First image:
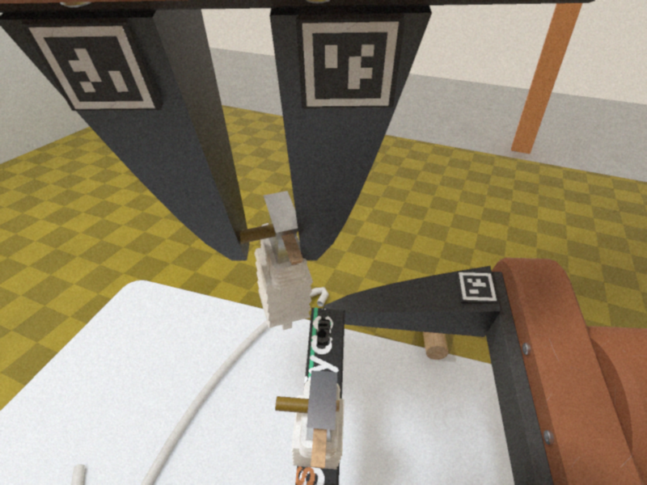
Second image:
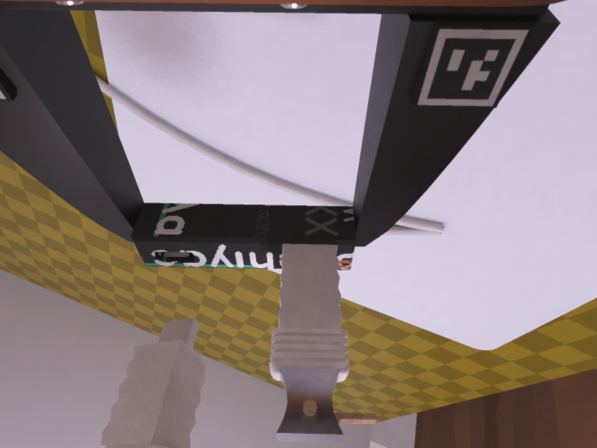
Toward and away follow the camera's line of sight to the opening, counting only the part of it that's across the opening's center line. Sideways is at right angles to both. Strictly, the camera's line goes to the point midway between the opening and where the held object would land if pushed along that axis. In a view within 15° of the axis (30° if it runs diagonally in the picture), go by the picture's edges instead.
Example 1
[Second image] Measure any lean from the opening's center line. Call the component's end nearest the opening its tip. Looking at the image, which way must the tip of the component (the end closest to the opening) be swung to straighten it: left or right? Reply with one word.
left

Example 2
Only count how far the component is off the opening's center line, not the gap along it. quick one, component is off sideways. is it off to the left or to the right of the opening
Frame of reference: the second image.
to the right

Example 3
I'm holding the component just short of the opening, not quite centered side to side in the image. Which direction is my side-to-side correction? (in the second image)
Leftward.

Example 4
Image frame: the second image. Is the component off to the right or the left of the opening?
It's off to the right.

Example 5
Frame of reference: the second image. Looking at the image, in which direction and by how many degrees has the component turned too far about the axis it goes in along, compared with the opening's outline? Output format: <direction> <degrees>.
counterclockwise 22.0

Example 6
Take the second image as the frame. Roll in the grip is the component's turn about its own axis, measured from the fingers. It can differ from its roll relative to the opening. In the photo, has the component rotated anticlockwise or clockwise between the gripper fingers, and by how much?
It has rotated 19.1° anticlockwise between the fingers.

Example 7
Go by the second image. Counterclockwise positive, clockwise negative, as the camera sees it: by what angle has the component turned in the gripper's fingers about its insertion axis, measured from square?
19.1°

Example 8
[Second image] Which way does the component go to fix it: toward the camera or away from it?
Toward the camera, 15.7 mm.
